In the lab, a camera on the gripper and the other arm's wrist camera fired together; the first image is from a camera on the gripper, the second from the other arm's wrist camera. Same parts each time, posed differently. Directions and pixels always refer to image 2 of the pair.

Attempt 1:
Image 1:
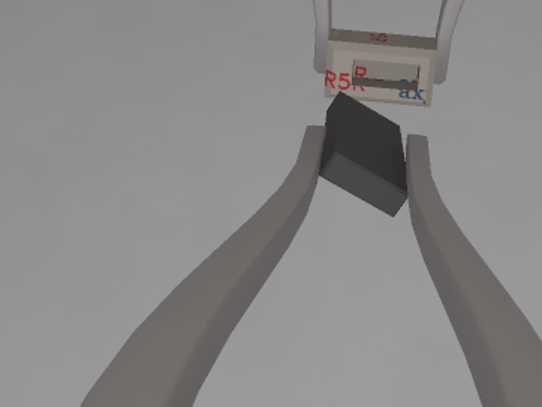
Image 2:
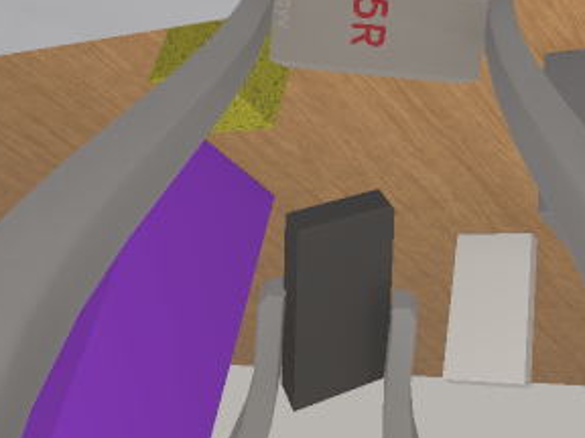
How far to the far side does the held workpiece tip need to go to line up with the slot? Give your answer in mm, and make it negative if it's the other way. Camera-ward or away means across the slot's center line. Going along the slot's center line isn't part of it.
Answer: -1.5
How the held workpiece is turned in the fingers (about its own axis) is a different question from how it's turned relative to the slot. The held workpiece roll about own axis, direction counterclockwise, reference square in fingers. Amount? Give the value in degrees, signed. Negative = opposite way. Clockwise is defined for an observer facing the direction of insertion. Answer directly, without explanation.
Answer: -28
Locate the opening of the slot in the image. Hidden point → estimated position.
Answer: [385, 58]
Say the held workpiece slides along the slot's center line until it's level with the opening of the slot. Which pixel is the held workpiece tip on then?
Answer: [354, 51]

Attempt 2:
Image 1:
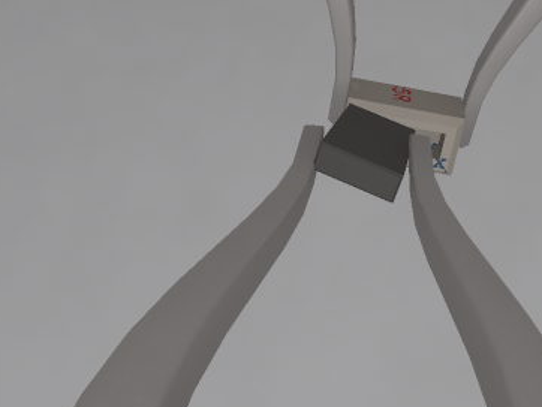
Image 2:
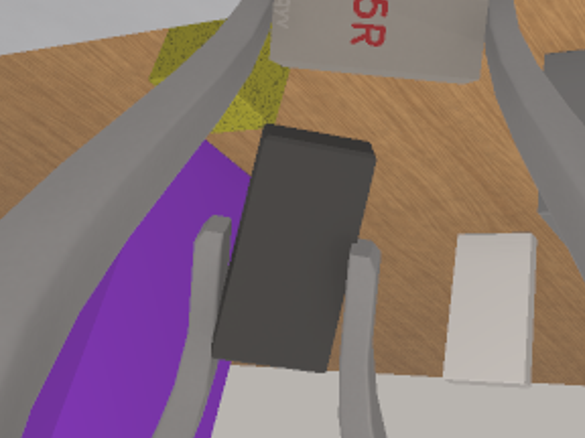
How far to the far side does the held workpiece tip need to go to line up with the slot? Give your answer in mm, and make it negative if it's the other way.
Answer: +8.4
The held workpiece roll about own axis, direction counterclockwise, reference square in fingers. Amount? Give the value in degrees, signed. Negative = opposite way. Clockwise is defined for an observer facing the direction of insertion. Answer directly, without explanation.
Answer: -16
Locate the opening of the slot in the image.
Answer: [385, 58]
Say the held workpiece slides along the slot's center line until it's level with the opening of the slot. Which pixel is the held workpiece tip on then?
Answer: [325, 76]
